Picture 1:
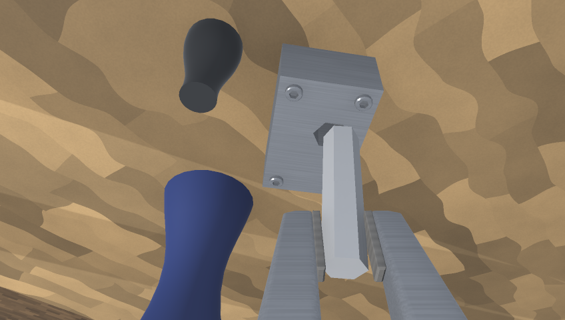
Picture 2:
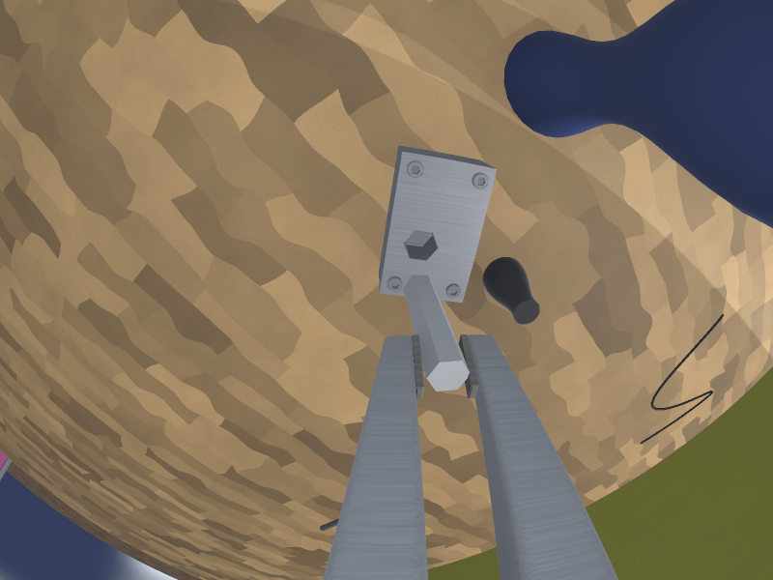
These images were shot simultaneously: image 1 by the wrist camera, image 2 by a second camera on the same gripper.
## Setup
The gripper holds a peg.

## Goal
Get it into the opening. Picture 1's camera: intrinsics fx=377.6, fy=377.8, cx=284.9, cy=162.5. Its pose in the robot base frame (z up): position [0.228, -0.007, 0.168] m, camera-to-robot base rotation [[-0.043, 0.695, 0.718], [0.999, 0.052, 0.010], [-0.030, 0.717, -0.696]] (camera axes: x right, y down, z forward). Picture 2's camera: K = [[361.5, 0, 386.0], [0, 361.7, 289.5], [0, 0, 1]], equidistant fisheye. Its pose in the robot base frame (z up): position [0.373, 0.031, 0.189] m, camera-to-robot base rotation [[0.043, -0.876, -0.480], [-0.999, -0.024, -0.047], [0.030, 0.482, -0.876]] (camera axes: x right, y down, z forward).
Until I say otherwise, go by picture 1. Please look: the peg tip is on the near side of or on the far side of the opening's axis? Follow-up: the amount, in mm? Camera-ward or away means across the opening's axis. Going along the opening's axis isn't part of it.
near side, 10.6 mm
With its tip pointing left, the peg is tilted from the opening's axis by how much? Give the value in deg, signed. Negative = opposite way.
-3
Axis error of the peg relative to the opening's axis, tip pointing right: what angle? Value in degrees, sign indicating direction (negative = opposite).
3
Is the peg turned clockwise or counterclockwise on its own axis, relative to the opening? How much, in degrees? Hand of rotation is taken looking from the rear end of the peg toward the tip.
counterclockwise, 9°
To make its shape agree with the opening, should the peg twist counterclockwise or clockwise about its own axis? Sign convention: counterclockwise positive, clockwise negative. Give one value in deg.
-9
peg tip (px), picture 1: [341, 137]
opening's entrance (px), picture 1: [330, 135]
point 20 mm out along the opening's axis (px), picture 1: [333, 174]
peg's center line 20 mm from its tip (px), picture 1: [342, 183]
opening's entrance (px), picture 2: [420, 245]
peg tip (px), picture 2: [419, 287]
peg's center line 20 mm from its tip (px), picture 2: [429, 317]
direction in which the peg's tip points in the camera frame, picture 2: [-0.08, -0.48, 0.87]
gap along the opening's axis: 13.5 mm
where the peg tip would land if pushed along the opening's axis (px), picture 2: [415, 271]
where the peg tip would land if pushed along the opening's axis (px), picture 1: [338, 112]
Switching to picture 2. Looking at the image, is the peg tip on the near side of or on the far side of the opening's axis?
far side
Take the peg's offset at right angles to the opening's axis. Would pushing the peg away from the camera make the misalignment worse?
Yes
